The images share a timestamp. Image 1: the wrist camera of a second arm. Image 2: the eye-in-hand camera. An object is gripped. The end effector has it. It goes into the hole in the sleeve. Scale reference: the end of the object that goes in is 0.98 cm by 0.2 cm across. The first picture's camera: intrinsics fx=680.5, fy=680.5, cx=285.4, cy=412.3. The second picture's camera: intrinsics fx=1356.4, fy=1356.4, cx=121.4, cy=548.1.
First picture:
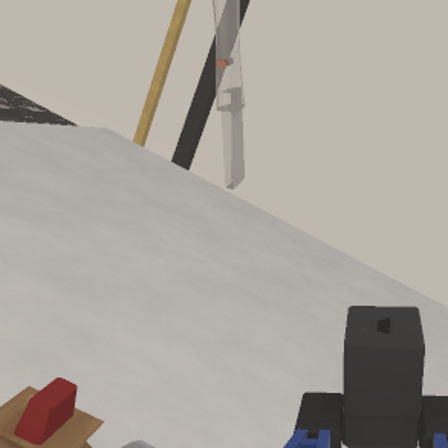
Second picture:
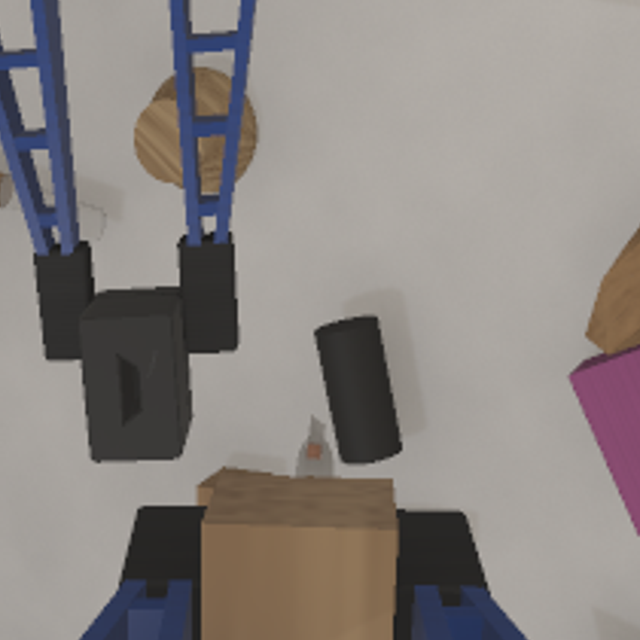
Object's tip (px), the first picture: [234, 184]
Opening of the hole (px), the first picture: [383, 324]
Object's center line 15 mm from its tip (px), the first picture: [230, 102]
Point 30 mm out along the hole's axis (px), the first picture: [390, 175]
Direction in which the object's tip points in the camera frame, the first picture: [0.01, 0.85, 0.53]
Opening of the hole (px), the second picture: [130, 389]
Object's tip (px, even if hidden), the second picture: [317, 447]
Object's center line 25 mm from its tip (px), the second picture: [312, 492]
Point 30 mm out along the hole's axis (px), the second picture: [105, 444]
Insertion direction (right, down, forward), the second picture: [0.13, -0.37, 0.92]
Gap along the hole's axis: 28.3 mm
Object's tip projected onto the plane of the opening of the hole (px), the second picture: [316, 395]
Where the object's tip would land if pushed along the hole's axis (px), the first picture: [242, 318]

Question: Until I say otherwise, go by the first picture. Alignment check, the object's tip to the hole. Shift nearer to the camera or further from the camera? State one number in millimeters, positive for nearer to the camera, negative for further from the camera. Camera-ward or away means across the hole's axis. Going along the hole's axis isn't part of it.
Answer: 5.1

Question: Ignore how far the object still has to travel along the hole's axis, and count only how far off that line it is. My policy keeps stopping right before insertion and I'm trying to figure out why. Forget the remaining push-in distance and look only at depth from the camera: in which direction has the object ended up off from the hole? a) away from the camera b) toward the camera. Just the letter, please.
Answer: a

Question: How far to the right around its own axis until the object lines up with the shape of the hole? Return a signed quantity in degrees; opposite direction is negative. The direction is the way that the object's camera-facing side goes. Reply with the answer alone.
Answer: 4

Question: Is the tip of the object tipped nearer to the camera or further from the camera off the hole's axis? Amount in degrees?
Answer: 5 degrees further

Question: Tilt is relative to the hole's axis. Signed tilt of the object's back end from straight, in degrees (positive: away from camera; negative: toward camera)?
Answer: -5°
